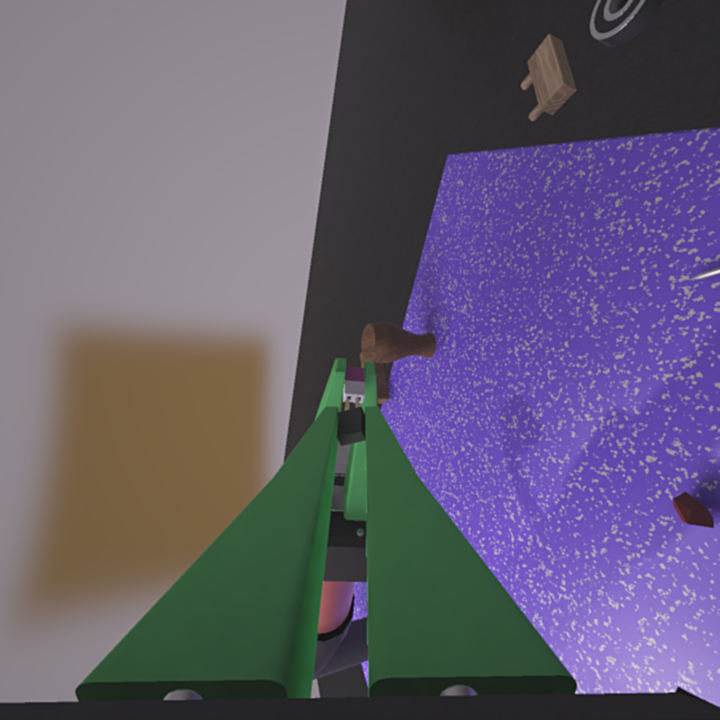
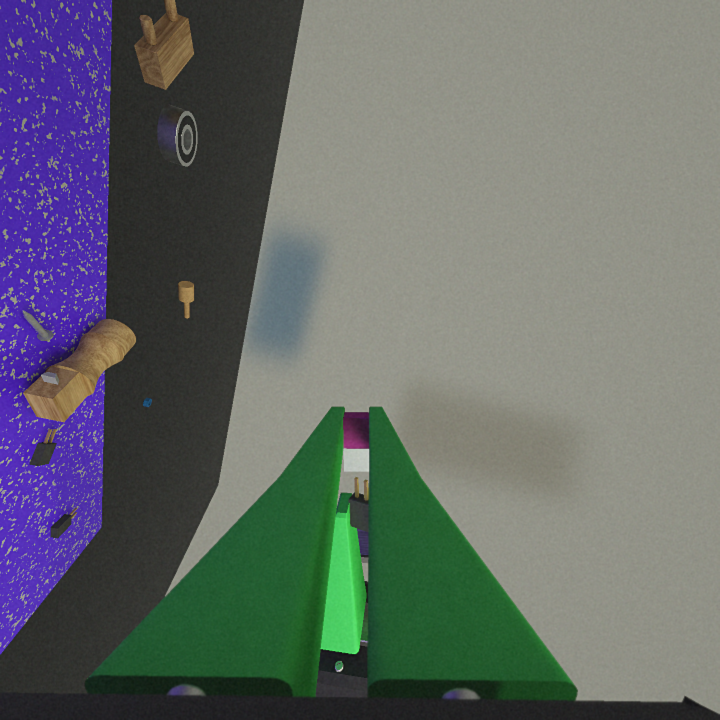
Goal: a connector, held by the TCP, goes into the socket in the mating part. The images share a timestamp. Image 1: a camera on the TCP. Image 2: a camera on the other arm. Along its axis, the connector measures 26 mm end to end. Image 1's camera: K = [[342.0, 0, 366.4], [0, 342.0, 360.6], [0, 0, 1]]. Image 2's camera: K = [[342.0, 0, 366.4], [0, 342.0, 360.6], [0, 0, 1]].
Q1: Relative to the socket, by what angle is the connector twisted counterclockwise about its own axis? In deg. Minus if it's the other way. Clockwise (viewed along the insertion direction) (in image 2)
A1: 26
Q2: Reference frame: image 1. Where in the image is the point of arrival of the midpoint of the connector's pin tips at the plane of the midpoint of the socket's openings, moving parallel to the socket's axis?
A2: (352, 386)
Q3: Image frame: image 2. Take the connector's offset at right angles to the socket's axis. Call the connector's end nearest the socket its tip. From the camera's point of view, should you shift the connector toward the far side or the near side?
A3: The near side
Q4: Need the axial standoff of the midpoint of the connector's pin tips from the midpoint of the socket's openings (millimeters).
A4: 11 mm
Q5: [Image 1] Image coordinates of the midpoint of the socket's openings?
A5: (354, 398)
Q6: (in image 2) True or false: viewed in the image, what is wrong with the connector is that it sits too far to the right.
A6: True
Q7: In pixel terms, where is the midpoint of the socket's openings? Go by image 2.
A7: (356, 468)
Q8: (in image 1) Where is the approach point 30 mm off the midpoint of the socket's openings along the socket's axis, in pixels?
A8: (354, 439)
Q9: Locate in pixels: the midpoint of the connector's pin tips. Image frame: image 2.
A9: (361, 479)
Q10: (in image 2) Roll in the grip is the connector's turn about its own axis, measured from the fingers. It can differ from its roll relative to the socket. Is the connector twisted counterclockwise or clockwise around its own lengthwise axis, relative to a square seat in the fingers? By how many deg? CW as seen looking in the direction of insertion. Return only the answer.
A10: counterclockwise, 17°
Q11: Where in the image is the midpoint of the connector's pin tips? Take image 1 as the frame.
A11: (352, 399)
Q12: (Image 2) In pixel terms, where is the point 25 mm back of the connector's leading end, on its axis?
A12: (362, 523)
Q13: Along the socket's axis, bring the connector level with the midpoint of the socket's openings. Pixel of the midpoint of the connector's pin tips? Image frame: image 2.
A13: (361, 459)
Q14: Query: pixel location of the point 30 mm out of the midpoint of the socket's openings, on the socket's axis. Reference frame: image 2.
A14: (356, 524)
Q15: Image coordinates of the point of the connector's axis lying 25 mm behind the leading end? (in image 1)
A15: (351, 436)
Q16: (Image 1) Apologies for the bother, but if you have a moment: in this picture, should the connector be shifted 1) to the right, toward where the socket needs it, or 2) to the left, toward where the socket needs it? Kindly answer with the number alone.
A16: 1
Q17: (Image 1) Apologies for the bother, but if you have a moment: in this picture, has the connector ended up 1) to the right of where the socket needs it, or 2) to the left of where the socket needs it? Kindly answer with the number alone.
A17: 2
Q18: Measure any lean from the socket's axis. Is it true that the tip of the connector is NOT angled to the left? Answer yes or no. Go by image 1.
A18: yes
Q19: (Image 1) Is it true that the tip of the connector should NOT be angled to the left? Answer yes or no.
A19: no
